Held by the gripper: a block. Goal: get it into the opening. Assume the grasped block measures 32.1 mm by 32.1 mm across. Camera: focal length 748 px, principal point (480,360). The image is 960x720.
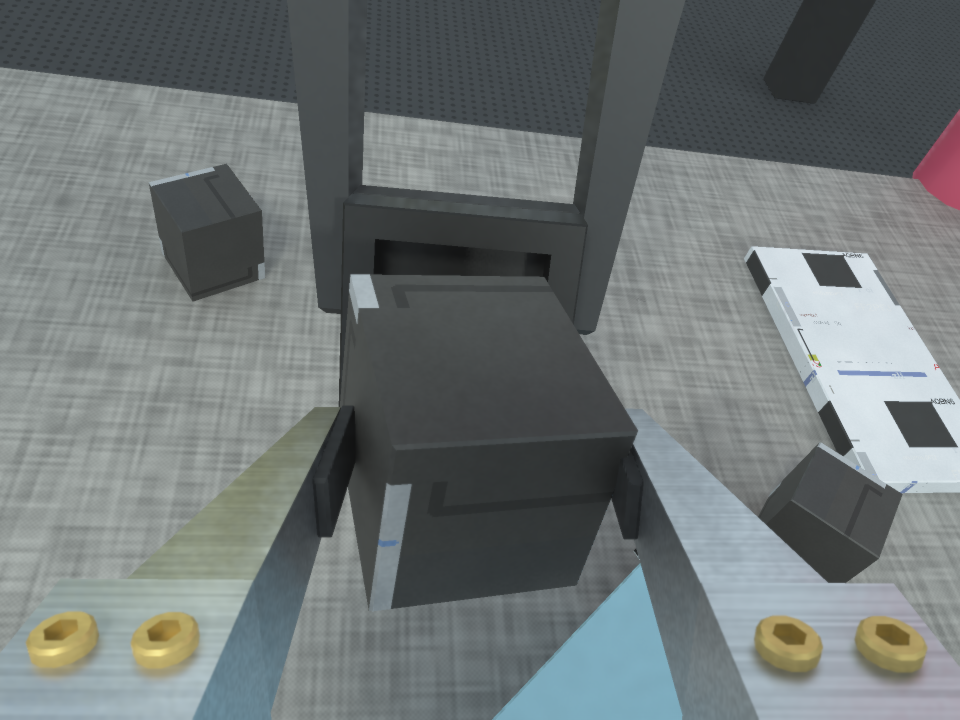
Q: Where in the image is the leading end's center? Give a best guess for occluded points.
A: (436,354)

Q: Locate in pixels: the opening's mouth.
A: (456,330)

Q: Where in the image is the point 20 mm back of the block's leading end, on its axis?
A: (464,432)

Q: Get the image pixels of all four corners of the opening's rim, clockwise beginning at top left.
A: (374,238), (551,254), (531,413), (368,399)

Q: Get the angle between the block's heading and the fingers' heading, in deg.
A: 22.7

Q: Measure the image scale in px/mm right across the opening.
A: 5.0

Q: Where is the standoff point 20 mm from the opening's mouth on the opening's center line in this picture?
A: (453,368)

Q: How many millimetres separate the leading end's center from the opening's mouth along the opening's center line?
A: 20.4 mm

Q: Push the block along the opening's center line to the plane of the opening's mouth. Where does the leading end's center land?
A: (442,316)

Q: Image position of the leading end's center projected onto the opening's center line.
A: (453,368)

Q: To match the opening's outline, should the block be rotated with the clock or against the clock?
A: against

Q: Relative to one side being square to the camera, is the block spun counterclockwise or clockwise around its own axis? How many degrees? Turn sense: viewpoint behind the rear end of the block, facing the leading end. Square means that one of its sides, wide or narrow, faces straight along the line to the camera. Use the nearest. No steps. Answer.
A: 23.3° clockwise

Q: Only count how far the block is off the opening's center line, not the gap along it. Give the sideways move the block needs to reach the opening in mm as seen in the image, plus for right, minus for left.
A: +3.1 mm

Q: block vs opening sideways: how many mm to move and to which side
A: 3.1 mm, right

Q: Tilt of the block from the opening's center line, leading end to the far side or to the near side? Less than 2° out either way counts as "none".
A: Near side

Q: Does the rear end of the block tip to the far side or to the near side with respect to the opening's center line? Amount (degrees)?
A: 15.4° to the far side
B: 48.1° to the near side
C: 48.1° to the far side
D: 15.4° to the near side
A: A

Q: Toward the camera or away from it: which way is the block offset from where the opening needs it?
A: Toward

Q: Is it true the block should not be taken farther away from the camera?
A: No

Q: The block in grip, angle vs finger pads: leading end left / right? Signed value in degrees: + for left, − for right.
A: 15.1

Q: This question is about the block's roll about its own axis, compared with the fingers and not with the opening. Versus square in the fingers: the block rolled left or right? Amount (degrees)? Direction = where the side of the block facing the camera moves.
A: 9.8° right

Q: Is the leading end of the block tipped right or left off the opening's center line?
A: Left

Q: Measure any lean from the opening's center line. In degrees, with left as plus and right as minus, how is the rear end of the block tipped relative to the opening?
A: -17.0°
